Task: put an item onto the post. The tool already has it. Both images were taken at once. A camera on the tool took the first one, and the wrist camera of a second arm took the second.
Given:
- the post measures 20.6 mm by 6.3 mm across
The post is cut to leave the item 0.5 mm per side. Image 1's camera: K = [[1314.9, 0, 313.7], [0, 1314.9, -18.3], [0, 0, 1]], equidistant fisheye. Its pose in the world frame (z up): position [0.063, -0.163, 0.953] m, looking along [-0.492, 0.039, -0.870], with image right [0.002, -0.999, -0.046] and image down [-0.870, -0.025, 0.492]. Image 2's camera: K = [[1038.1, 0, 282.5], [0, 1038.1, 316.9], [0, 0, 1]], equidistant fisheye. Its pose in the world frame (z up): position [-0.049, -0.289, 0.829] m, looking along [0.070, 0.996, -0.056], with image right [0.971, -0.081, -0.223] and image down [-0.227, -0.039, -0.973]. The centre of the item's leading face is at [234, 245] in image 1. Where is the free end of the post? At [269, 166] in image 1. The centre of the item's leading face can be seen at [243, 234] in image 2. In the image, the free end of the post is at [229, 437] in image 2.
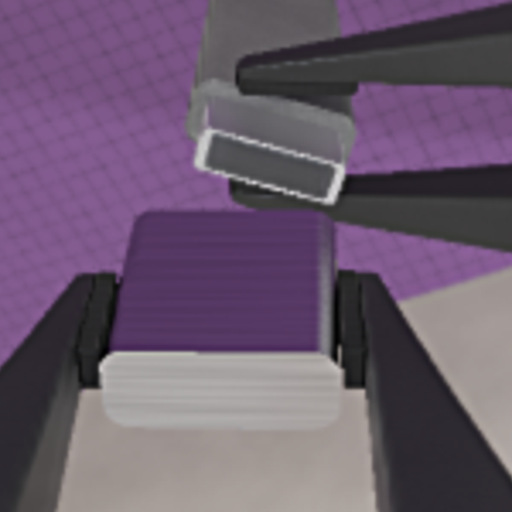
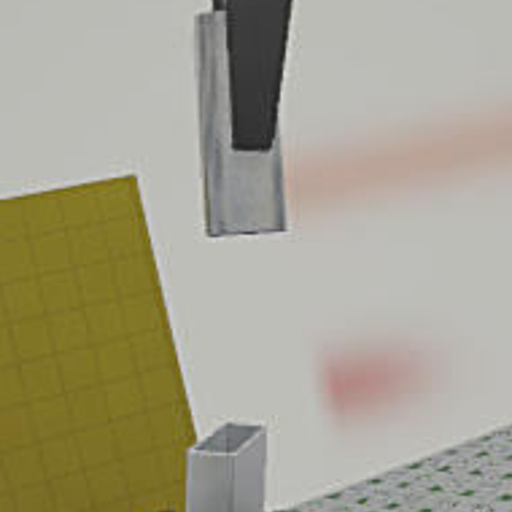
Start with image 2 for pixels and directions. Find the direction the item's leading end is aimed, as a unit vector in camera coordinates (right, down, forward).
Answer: [0.07, 0.99, 0.09]
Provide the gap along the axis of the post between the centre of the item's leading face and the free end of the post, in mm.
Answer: 27.4
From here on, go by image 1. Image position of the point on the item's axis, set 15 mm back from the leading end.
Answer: [227, 316]
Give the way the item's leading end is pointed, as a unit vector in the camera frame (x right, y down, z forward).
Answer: [0.00, -0.35, 0.94]
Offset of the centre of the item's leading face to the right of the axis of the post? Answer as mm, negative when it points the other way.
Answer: -4.1
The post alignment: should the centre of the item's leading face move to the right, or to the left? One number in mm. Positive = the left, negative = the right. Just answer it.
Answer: -4.1
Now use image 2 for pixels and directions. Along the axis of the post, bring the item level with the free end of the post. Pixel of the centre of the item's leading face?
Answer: [237, 431]
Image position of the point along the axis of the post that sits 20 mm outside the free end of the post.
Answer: [234, 290]
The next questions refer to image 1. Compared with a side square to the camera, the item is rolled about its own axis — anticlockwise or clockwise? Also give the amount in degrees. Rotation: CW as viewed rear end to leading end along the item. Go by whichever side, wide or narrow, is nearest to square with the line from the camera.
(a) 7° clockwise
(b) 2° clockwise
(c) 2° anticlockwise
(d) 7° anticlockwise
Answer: d
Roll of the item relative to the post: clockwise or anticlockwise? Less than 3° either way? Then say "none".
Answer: anticlockwise
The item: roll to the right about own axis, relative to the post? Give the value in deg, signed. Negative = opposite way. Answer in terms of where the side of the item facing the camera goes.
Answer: -17
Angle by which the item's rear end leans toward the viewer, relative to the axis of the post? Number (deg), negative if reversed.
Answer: -6
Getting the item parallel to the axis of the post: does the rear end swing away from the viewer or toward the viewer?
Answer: toward
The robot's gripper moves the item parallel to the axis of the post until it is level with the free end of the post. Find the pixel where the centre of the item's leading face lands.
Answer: [240, 159]
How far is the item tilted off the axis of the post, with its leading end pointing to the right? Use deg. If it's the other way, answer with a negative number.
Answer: 1
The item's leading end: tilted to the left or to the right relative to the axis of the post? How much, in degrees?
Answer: 1° right
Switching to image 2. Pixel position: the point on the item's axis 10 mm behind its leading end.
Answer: [238, 161]
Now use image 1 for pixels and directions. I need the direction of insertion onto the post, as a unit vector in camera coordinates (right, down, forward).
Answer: [-0.02, -0.25, 0.97]
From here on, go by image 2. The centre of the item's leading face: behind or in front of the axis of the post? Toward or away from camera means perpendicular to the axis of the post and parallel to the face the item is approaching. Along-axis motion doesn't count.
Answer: behind
